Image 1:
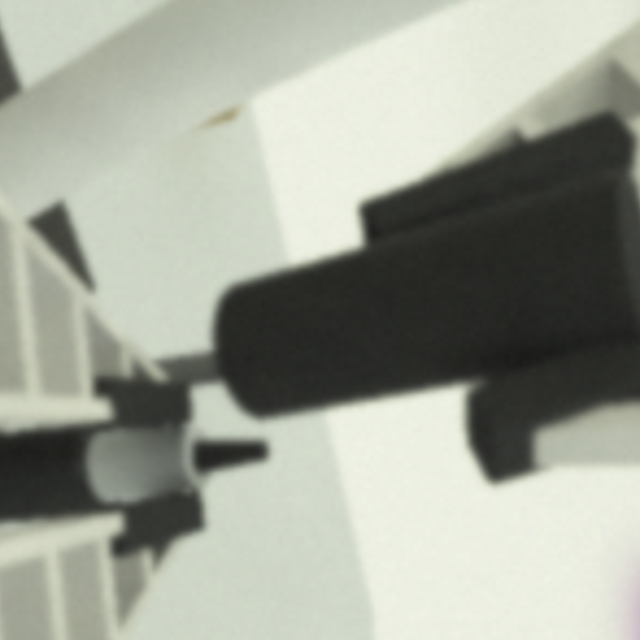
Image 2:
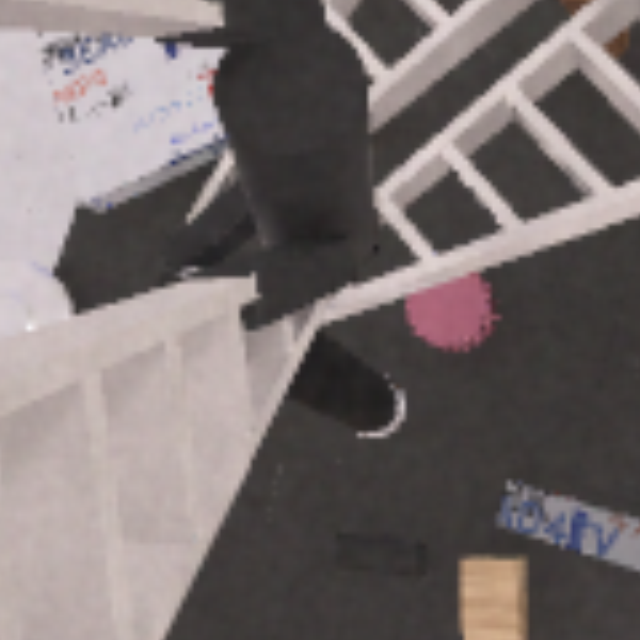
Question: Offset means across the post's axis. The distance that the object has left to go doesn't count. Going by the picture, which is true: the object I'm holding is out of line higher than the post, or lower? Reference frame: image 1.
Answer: higher
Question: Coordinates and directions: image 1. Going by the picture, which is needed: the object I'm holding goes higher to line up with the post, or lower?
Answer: lower
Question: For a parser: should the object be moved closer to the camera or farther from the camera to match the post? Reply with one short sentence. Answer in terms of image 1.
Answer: It should be moved farther from the camera.
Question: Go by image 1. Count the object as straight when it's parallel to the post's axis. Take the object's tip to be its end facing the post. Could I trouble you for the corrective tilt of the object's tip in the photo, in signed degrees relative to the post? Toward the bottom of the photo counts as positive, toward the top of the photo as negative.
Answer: -3°
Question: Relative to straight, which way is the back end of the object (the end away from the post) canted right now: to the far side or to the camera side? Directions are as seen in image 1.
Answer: Camera side
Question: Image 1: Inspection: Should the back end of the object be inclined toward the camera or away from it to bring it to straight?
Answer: The back end should be inclined 11° away from the camera.
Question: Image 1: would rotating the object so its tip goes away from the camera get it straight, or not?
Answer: no
